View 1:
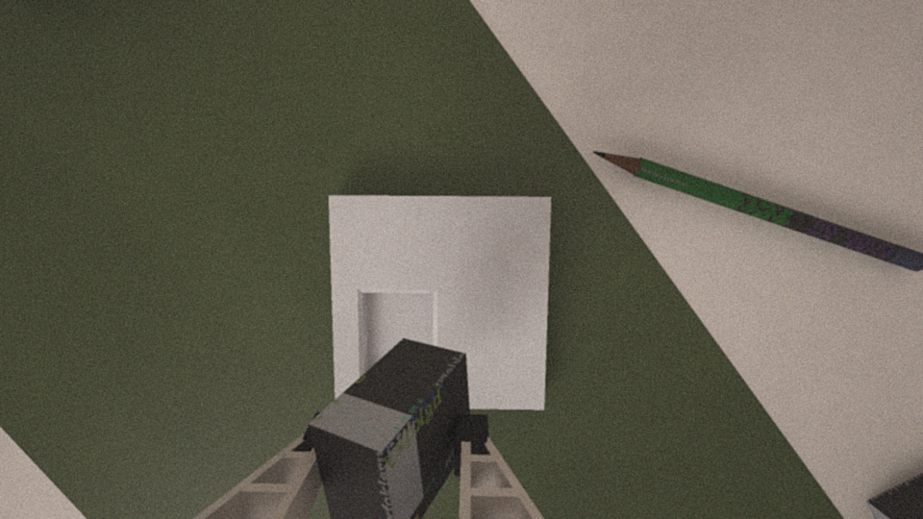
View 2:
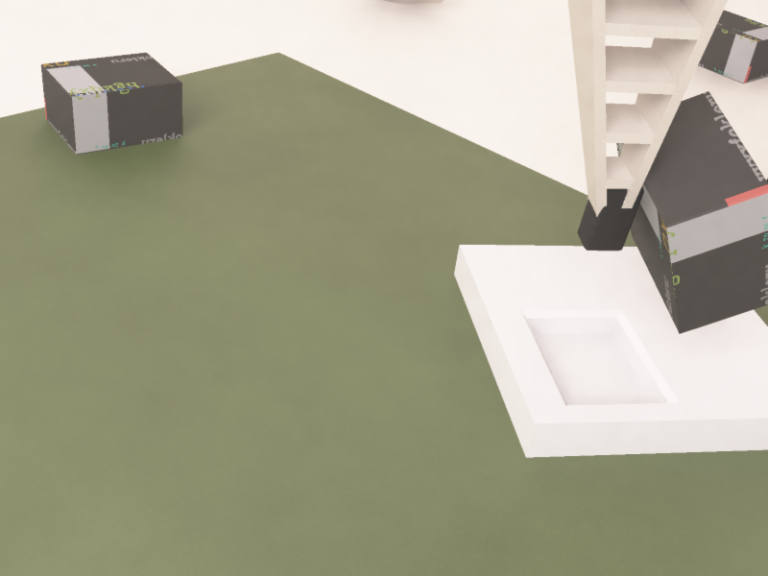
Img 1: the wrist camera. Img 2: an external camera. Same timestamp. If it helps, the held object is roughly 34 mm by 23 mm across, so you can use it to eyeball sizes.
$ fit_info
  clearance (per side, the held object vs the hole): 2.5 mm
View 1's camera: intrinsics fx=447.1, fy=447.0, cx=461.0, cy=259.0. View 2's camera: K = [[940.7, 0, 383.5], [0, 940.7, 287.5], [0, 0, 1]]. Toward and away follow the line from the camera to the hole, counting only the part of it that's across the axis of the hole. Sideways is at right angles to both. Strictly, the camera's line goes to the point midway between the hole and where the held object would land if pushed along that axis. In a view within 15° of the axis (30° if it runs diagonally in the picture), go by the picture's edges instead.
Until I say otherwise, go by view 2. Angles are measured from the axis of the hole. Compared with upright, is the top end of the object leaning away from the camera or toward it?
toward
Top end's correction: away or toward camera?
away
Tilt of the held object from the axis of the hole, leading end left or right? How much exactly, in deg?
right, 14°
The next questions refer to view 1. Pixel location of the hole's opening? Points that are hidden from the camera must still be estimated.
(397, 341)
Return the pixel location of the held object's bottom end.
(438, 388)
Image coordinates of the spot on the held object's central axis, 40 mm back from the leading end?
(361, 480)
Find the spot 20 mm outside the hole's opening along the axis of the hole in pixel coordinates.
(389, 359)
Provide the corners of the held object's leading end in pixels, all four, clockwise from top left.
(405, 338), (465, 353), (471, 437), (415, 418)
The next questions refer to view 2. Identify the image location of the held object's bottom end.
(698, 269)
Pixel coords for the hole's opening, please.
(595, 353)
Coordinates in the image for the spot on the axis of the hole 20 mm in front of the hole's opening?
(612, 294)
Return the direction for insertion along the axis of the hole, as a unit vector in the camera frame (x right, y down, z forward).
[-0.11, 0.83, 0.55]
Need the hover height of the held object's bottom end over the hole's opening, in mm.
31.6 mm
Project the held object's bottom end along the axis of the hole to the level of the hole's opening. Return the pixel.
(664, 365)
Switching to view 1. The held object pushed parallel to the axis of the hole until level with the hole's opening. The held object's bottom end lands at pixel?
(443, 355)
